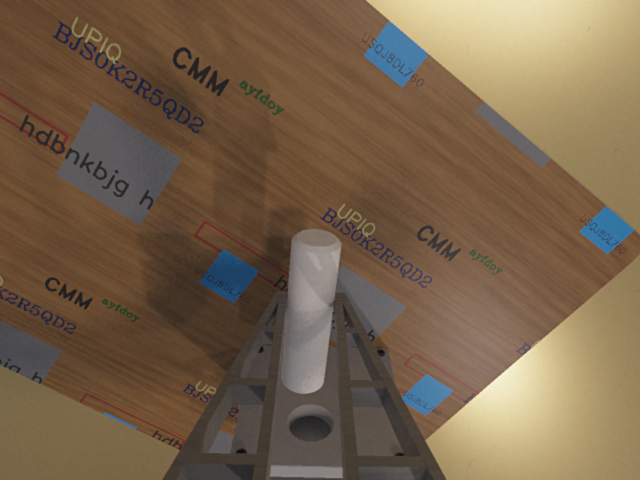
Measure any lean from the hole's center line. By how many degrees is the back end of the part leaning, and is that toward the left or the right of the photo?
3°, toward the right.
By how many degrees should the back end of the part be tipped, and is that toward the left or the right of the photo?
3°, toward the left.
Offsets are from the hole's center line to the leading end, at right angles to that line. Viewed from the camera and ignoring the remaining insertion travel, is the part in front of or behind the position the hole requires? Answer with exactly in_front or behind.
behind
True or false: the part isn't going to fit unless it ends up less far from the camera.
True
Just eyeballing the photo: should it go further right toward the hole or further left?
It should go further right.
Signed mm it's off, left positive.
5.0 mm
